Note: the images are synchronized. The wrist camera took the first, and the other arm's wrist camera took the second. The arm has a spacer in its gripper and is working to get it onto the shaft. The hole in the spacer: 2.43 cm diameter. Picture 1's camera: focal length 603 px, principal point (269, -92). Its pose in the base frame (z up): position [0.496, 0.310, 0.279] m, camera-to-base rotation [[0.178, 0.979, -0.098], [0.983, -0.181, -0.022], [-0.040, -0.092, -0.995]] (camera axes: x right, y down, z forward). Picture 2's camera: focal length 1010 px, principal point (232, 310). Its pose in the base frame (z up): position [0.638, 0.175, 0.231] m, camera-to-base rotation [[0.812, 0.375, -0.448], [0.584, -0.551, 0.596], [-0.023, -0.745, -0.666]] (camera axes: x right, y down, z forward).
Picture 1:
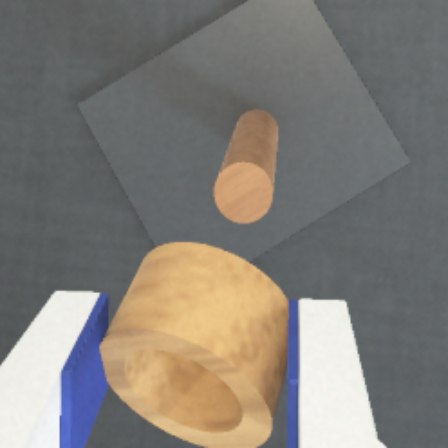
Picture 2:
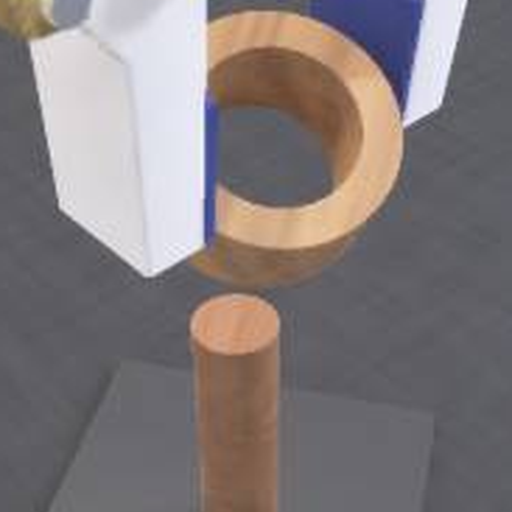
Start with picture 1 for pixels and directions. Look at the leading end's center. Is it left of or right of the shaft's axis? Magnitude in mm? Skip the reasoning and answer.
Left, 0.7 mm
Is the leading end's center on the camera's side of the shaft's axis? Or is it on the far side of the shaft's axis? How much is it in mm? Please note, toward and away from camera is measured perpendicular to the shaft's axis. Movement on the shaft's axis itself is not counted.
Far side, 9.0 mm
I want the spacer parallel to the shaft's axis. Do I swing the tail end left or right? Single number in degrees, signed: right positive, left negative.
8
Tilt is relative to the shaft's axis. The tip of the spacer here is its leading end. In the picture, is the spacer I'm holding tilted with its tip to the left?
No
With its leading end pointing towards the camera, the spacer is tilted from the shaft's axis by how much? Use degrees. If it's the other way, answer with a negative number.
33
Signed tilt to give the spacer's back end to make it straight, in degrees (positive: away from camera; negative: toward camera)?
-33°
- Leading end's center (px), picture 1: (216, 300)
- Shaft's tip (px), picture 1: (243, 192)
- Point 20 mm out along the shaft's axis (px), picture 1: (236, 223)
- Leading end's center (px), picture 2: (256, 177)
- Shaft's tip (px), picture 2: (235, 323)
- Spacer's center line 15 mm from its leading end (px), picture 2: (273, 134)
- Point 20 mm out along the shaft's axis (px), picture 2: (232, 237)
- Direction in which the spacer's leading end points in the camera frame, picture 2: [-0.14, 0.27, 0.95]
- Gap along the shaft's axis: 37.7 mm
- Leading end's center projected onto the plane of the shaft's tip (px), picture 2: (257, 353)
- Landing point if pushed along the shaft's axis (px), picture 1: (233, 224)
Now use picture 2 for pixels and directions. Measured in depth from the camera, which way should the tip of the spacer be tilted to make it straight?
Toward the camera
